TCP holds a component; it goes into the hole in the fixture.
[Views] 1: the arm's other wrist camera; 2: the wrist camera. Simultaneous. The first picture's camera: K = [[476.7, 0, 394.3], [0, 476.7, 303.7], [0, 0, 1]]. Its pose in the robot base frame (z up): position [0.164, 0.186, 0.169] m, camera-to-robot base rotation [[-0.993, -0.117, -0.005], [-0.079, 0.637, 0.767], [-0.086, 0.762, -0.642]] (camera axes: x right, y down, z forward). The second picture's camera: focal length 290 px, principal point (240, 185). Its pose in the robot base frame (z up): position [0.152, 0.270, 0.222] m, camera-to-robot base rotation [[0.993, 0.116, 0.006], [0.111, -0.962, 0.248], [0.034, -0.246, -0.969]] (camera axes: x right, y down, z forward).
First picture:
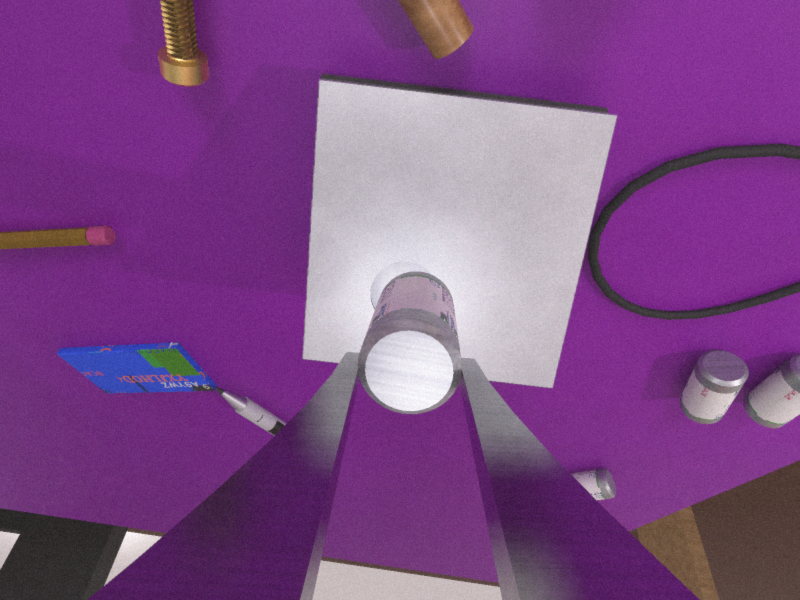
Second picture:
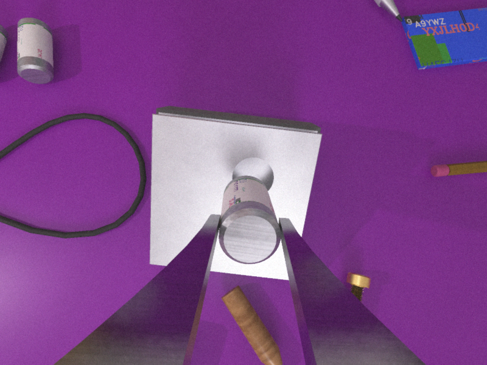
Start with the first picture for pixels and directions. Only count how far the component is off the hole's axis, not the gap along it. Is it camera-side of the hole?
Yes.

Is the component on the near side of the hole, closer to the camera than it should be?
Yes

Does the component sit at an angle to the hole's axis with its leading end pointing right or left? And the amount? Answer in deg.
Right, 2.6°

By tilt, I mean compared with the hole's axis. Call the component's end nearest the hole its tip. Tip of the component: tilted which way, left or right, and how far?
2.6° to the right
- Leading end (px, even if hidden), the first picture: (416, 306)
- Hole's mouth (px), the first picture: (404, 294)
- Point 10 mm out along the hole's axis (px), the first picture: (403, 302)
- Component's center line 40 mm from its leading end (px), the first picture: (410, 357)
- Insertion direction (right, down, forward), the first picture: [0.03, -0.30, 0.95]
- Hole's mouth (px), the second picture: (253, 177)
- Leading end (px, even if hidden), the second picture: (245, 196)
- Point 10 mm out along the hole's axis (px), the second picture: (253, 182)
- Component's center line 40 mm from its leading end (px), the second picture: (249, 230)
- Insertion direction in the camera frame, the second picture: [0.03, -0.31, 0.95]
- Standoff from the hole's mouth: 23 mm
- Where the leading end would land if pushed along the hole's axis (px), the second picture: (246, 182)
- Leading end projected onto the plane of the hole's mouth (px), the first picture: (415, 286)
